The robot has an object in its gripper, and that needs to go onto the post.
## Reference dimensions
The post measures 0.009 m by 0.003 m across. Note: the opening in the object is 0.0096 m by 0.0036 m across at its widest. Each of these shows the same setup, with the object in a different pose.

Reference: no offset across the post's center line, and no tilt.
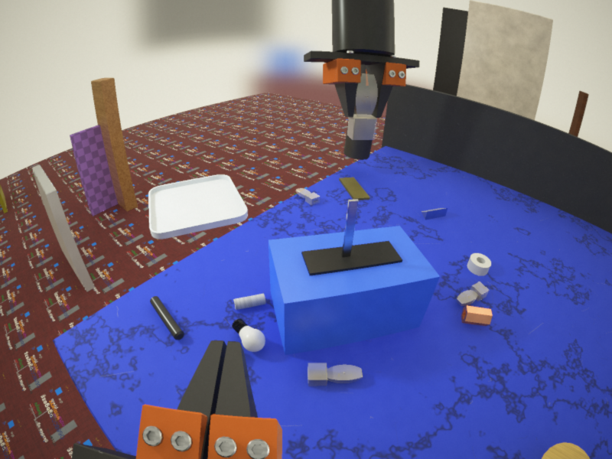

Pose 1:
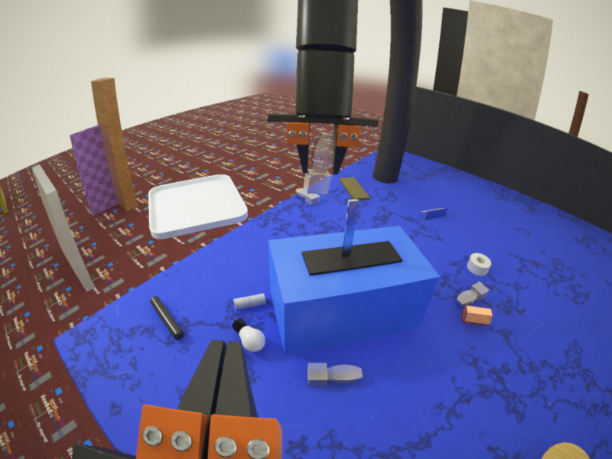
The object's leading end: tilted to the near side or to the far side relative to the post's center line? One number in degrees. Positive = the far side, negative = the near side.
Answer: -6
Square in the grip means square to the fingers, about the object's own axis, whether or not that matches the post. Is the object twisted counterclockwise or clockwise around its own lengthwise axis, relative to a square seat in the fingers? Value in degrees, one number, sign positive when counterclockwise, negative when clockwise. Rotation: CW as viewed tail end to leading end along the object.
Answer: 15
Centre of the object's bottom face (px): (315, 191)

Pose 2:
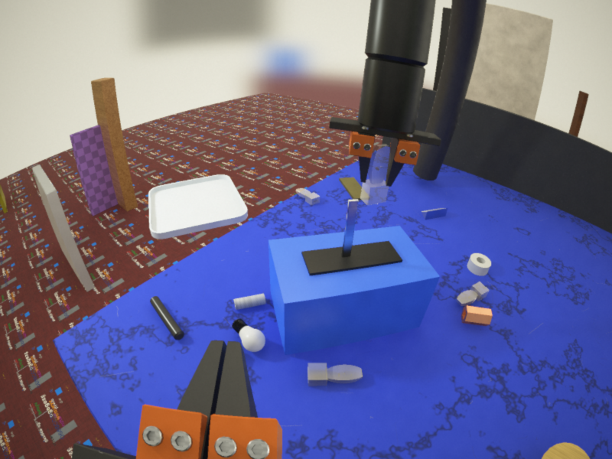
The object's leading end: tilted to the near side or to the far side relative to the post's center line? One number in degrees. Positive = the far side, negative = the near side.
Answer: 2
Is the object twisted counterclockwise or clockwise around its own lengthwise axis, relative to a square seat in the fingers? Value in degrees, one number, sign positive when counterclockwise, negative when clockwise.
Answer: 30
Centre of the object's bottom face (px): (372, 200)

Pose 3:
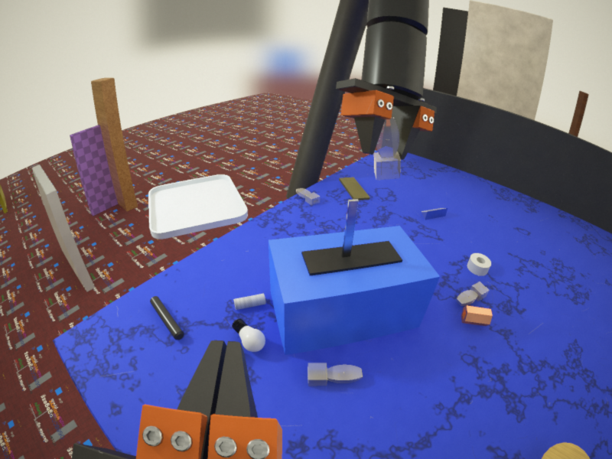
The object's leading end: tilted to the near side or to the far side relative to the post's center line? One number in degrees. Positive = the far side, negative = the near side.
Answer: 13
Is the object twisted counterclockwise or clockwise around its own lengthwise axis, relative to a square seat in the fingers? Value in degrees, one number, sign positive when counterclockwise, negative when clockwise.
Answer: -28
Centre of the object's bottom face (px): (387, 174)

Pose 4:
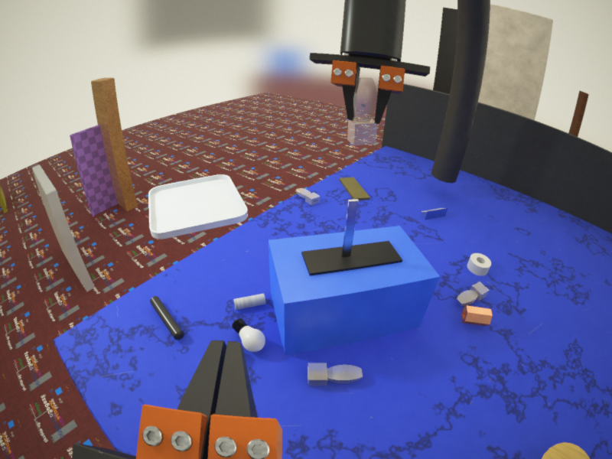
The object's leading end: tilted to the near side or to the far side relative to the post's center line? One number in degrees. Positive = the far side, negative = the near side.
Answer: 4
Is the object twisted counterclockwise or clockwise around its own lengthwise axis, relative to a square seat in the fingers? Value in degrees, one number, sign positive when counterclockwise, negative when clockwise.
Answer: 31
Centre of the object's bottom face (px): (361, 141)

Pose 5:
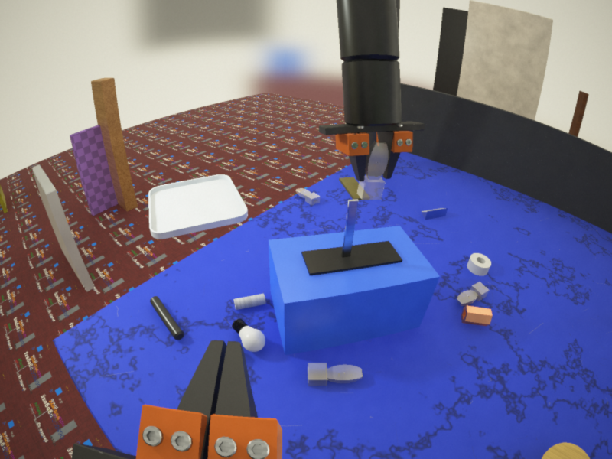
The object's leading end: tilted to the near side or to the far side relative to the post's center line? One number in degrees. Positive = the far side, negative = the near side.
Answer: -2
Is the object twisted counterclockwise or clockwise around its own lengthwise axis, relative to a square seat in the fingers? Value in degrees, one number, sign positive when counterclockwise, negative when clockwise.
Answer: 0
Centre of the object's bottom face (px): (368, 196)
